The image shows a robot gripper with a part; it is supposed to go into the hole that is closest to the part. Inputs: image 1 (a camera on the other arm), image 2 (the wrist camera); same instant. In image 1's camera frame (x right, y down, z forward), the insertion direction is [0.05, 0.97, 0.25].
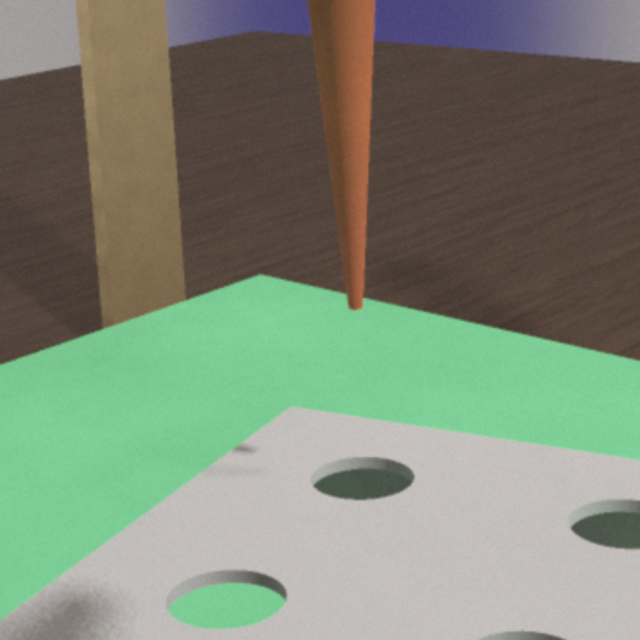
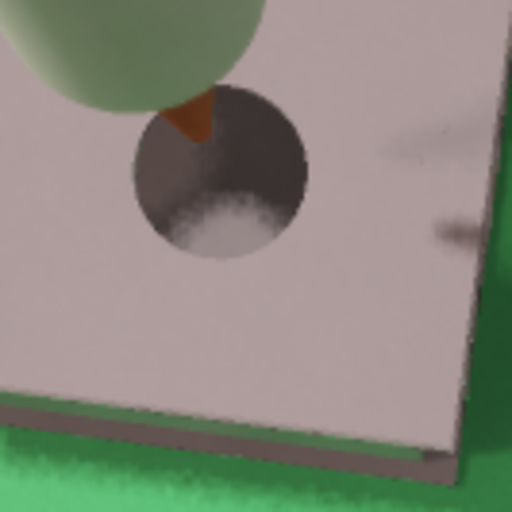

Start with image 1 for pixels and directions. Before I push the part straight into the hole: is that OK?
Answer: Yes. It's lined up and straight, so slide it straight in.
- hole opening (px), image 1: [362, 477]
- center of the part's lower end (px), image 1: [355, 307]
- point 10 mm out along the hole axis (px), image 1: [359, 412]
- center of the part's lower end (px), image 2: [198, 129]
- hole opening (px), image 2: [220, 172]
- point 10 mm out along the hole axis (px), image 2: [210, 151]
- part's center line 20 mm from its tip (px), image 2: [175, 78]
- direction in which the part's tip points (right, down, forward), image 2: [0.02, 0.03, 1.00]
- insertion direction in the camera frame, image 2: [0.03, 0.03, 1.00]
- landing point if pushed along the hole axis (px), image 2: [224, 183]
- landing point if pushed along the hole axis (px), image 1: [362, 474]
